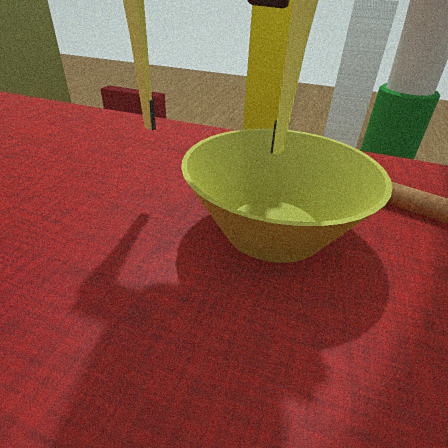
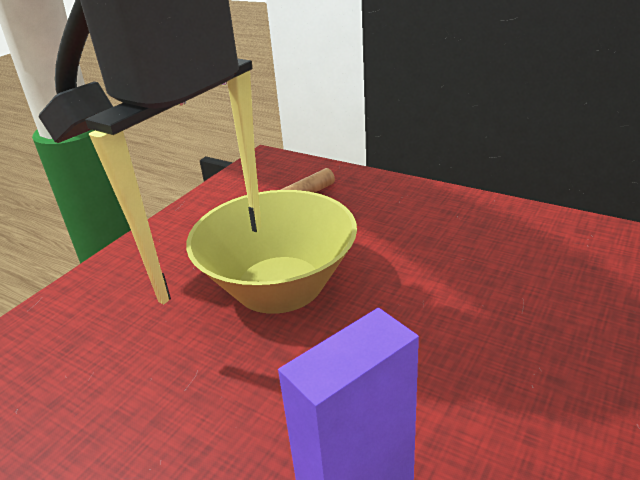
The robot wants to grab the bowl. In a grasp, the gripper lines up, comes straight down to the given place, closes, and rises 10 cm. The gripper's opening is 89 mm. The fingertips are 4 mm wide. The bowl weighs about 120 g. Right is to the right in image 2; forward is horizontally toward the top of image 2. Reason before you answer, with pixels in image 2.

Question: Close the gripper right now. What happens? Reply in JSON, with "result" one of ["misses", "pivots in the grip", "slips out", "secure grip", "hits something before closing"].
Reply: Open fingertips: (169, 298) and (254, 232)
Their height above the table: 56 mm
Way in: clear.
Between the pads: nothing. They close 4 mm short of it.
Answer: {"result": "misses"}
